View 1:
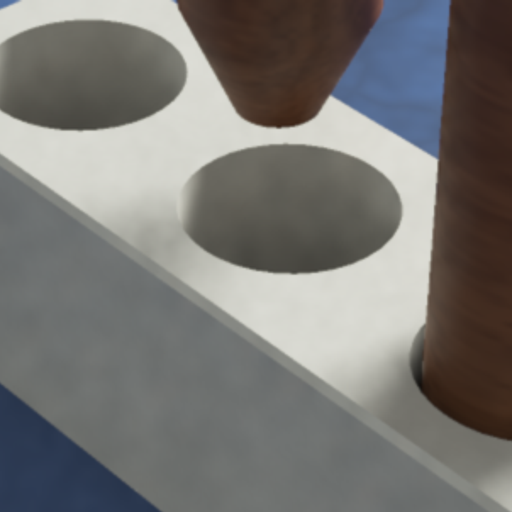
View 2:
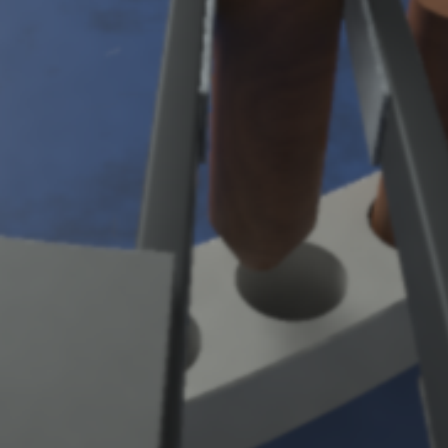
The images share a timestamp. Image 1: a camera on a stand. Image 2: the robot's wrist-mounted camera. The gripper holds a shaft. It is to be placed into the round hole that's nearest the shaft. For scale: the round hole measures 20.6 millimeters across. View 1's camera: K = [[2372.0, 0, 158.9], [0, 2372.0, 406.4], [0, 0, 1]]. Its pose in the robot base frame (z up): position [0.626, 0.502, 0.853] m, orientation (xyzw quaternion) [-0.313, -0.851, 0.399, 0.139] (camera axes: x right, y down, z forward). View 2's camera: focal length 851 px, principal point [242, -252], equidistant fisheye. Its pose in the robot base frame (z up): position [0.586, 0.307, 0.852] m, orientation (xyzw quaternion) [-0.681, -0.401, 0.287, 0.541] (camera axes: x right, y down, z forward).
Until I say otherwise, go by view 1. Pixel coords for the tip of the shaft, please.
[277, 103]
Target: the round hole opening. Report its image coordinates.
[289, 206]
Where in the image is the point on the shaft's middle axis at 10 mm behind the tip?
[279, 8]
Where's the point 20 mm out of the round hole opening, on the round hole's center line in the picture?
[295, 15]
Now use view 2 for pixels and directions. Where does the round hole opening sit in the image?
[291, 279]
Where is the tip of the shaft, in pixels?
[259, 254]
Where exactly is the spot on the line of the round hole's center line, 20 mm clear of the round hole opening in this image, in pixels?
[300, 206]
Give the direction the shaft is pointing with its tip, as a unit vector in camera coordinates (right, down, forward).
[-0.04, 0.97, 0.25]
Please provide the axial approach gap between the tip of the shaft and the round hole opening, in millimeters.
7.1
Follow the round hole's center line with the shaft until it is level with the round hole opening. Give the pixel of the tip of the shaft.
[257, 278]
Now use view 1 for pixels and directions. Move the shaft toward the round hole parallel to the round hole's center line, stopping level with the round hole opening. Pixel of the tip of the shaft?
[275, 168]
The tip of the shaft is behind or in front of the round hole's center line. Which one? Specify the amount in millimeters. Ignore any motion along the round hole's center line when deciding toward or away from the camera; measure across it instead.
6.1 mm behind
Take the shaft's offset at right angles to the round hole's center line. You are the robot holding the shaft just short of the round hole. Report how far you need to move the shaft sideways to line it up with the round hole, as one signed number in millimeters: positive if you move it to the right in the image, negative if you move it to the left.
+1.4 mm
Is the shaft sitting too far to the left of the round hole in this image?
Yes
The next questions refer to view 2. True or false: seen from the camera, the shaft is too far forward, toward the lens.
True
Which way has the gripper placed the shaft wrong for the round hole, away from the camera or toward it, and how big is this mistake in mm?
Toward the camera, 0.7 mm.
